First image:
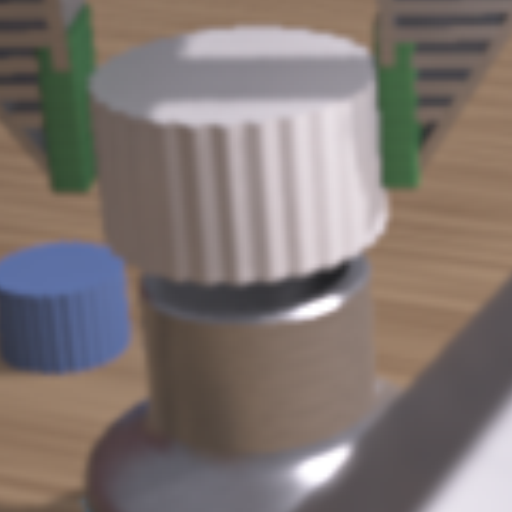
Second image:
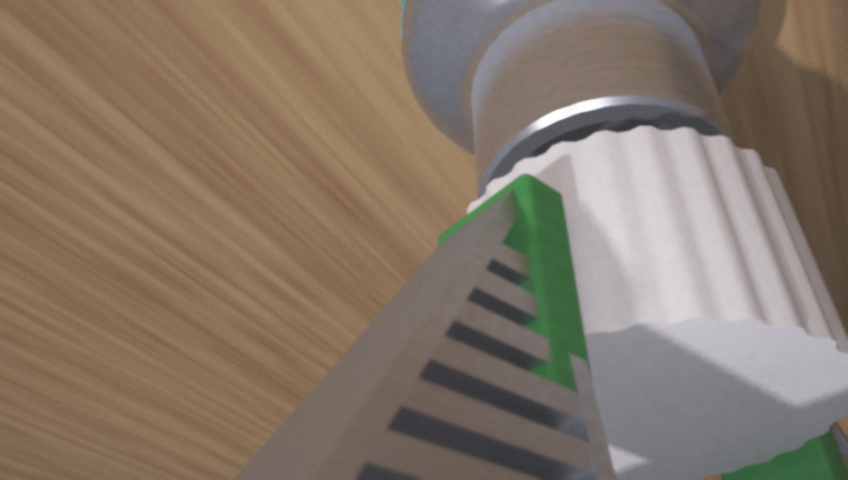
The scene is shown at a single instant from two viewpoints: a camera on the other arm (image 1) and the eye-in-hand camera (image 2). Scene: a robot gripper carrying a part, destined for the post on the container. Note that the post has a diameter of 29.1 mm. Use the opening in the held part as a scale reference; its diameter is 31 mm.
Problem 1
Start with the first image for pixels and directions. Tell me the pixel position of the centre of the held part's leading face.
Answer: (247, 223)

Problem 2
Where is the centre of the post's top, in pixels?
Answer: (255, 269)

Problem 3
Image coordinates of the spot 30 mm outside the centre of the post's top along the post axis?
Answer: (238, 45)

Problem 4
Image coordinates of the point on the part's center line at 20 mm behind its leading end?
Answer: (235, 74)

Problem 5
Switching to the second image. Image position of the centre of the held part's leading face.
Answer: (615, 246)

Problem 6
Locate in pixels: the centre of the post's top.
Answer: (607, 199)

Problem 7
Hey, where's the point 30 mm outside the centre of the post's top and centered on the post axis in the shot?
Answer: (661, 457)

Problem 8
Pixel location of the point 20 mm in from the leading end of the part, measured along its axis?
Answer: (651, 419)

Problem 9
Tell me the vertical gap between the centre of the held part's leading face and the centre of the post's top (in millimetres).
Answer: 6.0 mm

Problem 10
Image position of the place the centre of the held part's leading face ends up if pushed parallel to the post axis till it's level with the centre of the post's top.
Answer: (606, 204)

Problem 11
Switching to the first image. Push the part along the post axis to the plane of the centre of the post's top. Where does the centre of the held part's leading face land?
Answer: (250, 266)

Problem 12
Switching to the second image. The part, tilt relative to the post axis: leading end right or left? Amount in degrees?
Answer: 0°

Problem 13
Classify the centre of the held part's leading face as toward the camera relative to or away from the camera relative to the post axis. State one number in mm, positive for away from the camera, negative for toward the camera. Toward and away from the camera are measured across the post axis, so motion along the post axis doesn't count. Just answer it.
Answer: 0.9

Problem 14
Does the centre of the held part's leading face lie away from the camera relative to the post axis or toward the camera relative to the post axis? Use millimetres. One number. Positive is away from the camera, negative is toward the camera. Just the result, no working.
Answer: 0.9
